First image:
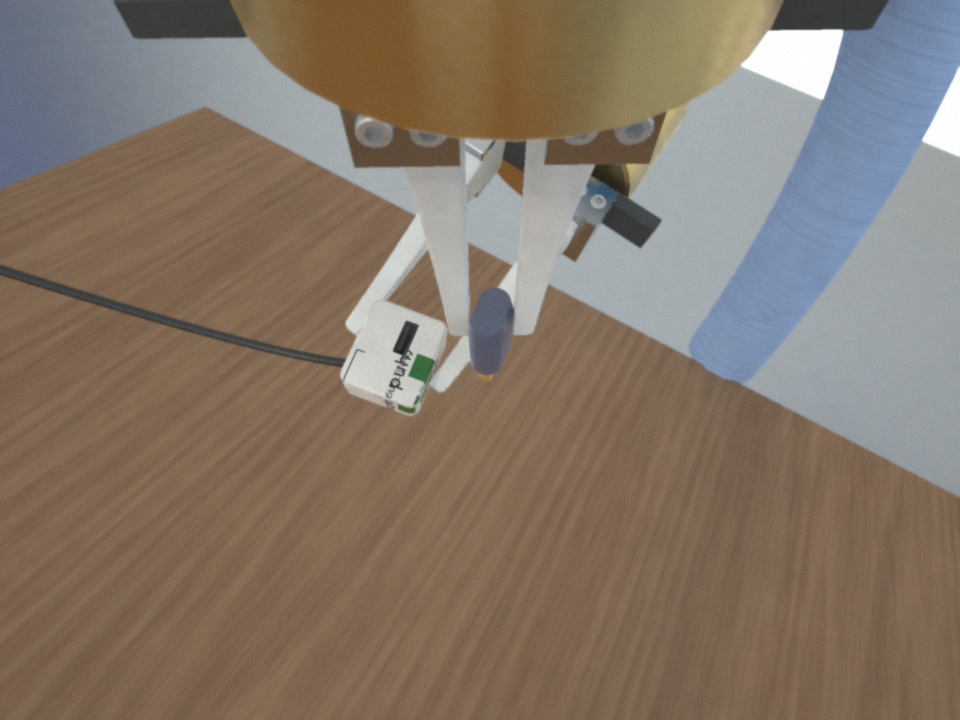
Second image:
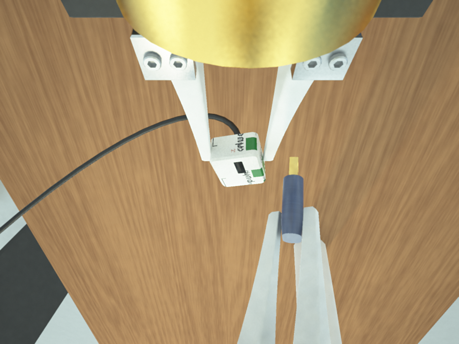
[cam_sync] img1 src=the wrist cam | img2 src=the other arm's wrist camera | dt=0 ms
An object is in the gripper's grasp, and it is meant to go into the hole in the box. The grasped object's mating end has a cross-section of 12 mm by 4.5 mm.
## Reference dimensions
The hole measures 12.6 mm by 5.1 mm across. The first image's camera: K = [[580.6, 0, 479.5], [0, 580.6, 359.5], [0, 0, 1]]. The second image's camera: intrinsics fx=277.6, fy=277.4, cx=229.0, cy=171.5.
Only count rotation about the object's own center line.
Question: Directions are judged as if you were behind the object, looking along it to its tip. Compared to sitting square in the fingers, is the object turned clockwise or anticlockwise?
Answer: clockwise

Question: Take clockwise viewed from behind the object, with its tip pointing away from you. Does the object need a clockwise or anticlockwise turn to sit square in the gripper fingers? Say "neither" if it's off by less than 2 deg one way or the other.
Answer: anticlockwise

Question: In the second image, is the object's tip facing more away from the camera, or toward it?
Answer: away

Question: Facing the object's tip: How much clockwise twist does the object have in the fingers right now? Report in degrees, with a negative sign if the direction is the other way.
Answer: -23
